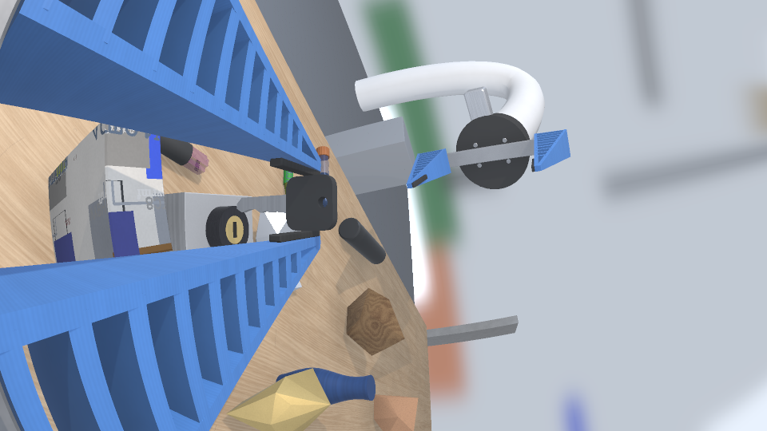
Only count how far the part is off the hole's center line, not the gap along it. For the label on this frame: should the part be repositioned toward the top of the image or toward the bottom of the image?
Bottom

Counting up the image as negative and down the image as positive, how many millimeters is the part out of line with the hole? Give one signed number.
-10 mm

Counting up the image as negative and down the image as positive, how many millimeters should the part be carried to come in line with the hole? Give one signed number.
+10 mm

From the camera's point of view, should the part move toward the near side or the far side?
Toward the far side.

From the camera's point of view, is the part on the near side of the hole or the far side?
The near side.

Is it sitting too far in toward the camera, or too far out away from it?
Too far in toward the camera

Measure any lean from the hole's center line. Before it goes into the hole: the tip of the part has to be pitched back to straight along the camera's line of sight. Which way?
Toward the lens

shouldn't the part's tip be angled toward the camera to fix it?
yes
